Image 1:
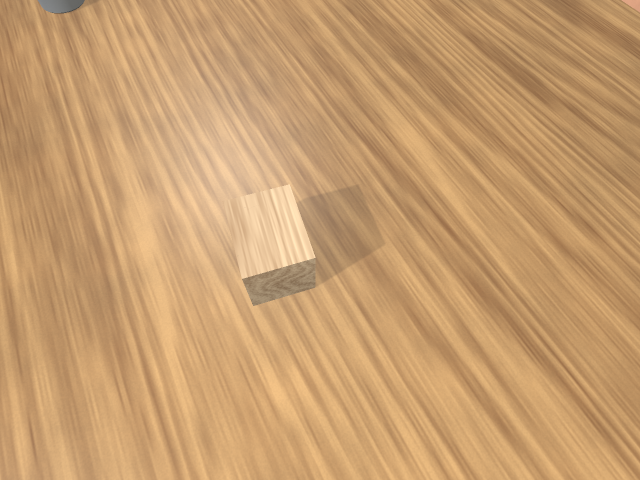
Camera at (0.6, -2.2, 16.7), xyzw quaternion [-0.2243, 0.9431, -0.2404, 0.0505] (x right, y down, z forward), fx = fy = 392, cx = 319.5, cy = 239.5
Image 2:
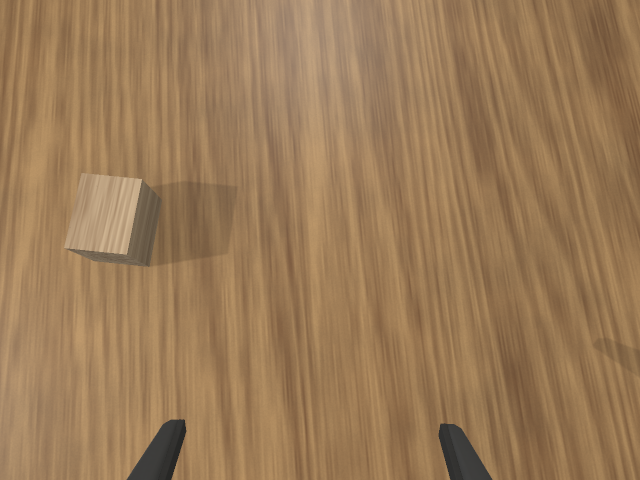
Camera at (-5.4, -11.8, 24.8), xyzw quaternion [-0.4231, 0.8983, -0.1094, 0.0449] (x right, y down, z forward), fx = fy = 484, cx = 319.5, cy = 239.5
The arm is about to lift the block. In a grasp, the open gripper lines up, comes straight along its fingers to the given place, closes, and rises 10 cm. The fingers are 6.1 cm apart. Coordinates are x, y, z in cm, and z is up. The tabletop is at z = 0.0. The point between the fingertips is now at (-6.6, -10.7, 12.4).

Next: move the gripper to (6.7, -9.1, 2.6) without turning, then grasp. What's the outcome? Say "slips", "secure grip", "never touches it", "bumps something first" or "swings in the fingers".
secure grip
